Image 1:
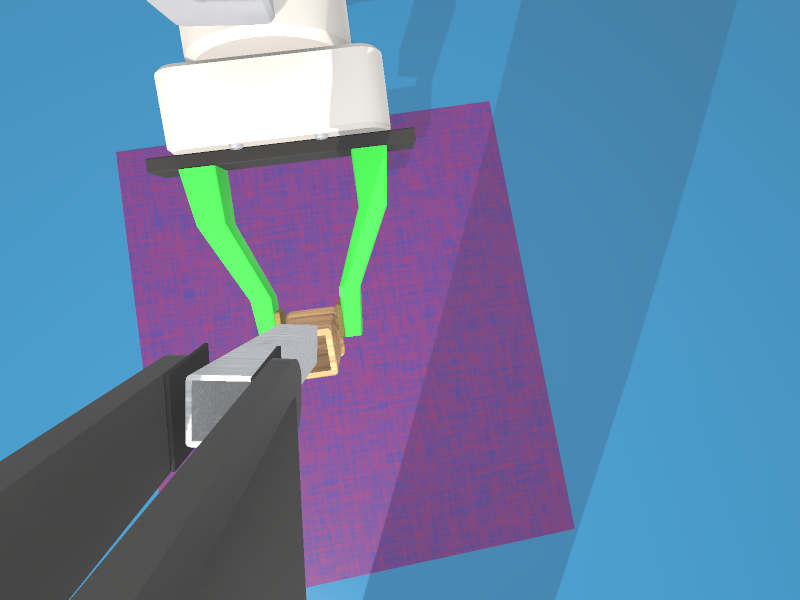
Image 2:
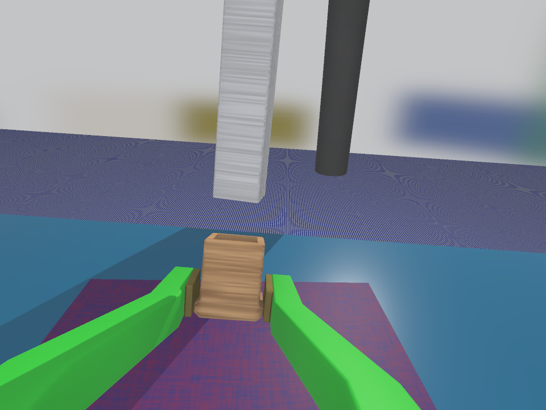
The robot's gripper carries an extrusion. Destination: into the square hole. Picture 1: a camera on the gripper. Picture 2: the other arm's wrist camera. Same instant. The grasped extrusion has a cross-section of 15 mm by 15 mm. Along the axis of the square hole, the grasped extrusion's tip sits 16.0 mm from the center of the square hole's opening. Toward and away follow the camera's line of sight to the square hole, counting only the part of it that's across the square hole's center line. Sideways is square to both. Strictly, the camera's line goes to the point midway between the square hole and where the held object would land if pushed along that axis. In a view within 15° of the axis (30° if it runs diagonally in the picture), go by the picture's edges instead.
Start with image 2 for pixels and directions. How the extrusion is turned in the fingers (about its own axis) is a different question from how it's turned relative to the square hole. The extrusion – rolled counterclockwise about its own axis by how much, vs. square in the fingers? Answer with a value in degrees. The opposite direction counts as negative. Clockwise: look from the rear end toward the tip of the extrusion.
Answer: 0
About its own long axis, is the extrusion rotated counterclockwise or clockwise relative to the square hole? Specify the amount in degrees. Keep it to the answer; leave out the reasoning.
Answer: 9° clockwise
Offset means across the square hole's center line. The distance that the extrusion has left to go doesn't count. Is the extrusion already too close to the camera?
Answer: Yes
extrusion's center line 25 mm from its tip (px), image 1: x=282, y=357
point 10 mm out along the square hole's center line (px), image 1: x=305, y=365
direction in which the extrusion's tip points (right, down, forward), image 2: [-0.10, 0.97, 0.24]
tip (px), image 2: x=240, y=195
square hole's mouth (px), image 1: x=309, y=355
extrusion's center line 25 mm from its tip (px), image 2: x=246, y=119
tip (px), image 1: x=297, y=344
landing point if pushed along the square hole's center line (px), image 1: x=302, y=329
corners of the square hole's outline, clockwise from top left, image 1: x=286, y=340, x=325, y=335, x=331, y=370, x=293, y=375
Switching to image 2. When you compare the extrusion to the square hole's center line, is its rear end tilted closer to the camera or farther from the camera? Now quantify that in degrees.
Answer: 12° closer
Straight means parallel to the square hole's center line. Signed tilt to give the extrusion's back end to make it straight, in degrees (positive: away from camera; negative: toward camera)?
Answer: +12°
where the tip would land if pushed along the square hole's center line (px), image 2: x=236, y=242
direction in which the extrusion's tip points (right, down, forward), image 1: [-0.05, -0.06, 1.00]
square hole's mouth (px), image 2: x=236, y=238
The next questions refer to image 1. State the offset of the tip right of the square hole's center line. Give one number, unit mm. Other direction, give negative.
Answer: -5.8
